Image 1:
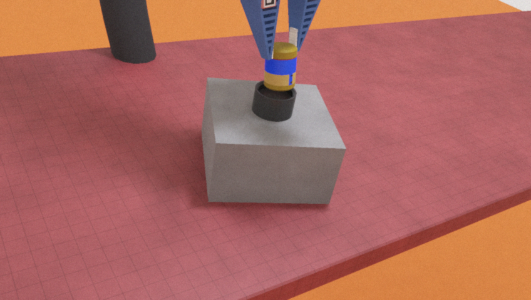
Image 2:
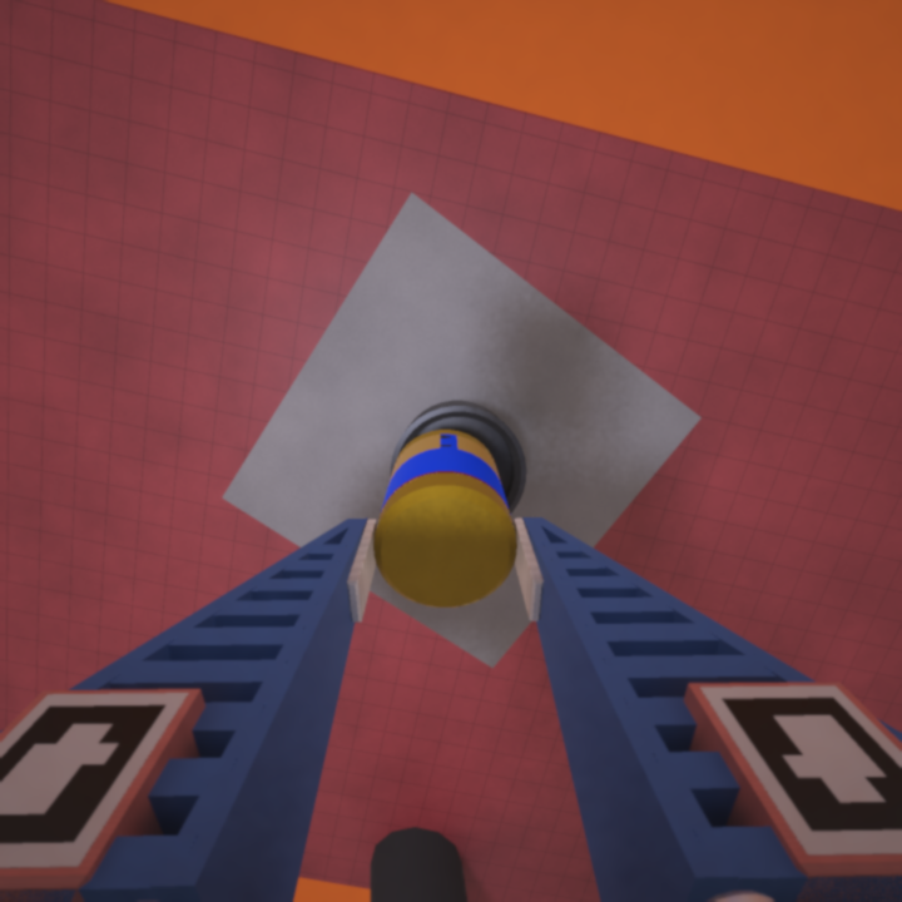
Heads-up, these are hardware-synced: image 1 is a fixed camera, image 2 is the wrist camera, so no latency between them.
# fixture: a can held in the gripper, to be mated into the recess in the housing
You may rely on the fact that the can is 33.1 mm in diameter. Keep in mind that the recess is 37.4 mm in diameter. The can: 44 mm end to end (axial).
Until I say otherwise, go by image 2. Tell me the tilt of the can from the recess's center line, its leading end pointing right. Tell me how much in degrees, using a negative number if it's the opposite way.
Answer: -1
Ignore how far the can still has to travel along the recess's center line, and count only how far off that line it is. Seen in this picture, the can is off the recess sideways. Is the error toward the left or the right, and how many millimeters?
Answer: Toward the left, 4.4 mm
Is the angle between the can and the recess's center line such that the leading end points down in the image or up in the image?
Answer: Up
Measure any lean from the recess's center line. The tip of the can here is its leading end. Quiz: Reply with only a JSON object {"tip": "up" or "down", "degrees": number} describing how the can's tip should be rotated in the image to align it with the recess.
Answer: {"tip": "down", "degrees": 10}
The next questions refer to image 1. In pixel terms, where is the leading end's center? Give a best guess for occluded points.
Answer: (279, 86)
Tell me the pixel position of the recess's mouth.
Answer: (276, 89)
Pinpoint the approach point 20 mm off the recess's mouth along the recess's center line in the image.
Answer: (279, 73)
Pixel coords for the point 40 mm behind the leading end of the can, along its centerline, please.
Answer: (281, 49)
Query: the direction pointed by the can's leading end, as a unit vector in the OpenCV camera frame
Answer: [-0.04, 0.88, 0.48]
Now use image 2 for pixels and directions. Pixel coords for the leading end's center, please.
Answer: (445, 477)
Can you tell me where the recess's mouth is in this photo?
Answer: (458, 474)
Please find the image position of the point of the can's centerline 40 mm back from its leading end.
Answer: (445, 545)
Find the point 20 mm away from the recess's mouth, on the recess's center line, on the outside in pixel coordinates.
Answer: (459, 491)
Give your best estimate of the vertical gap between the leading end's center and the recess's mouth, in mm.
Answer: 3.5 mm
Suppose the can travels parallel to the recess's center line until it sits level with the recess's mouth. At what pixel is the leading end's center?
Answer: (445, 474)
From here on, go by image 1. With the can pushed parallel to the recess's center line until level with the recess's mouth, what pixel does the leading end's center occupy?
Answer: (278, 88)
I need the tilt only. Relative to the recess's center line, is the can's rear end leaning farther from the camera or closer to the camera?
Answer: Farther
